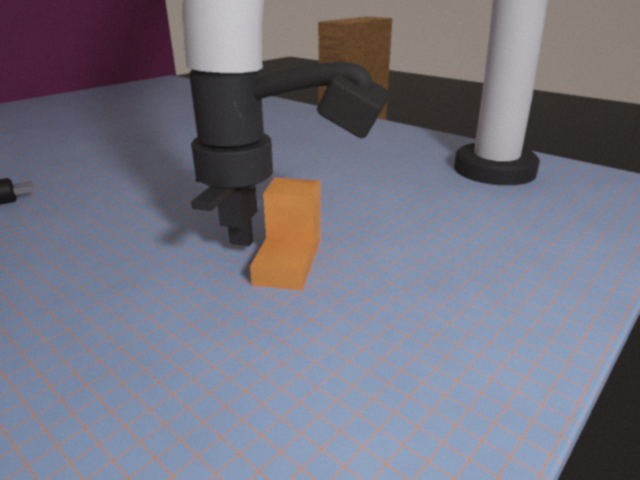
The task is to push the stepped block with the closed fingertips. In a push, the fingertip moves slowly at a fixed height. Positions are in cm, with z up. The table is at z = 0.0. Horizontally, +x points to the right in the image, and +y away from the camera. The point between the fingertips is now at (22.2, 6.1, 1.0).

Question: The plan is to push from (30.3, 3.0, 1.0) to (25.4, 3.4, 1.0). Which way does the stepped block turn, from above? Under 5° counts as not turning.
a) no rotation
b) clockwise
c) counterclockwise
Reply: b
